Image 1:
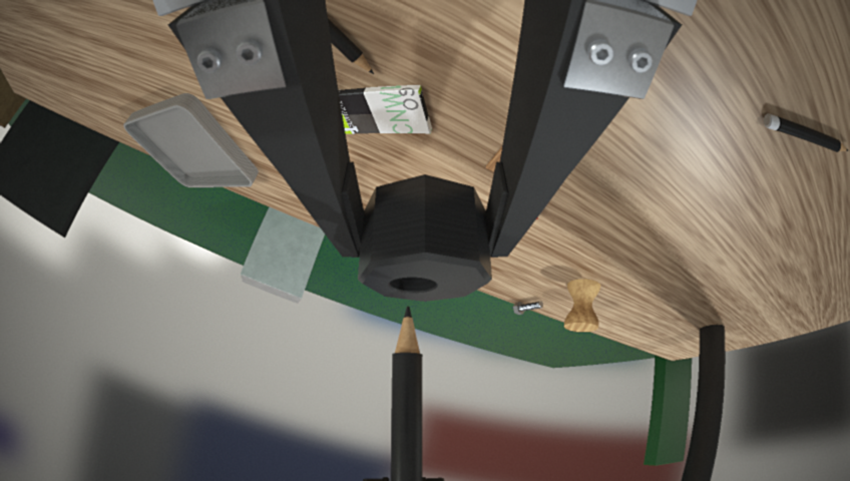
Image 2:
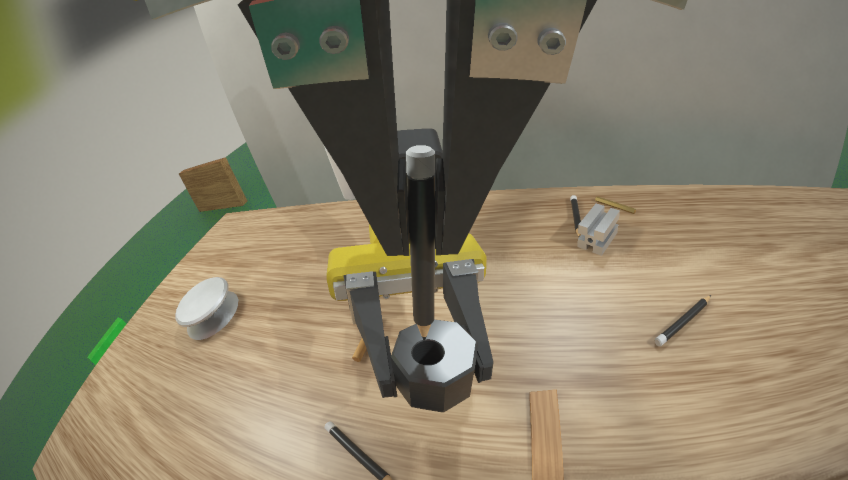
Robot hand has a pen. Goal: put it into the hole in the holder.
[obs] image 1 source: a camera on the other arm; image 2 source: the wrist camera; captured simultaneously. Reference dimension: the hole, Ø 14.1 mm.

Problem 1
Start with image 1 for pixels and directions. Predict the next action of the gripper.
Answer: It's lined up and straight, so slide it straight in.
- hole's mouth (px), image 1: [412, 285]
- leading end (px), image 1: [408, 306]
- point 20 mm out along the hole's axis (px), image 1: [412, 351]
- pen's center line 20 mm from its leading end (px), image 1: [407, 375]
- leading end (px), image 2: [424, 339]
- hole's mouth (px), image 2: [428, 352]
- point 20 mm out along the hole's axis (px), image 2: [427, 322]
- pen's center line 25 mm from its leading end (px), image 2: [423, 299]
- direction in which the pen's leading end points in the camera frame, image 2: [0.01, 0.82, 0.57]
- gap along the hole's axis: 7 mm
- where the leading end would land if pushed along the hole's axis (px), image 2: [424, 349]
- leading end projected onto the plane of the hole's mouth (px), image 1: [408, 283]
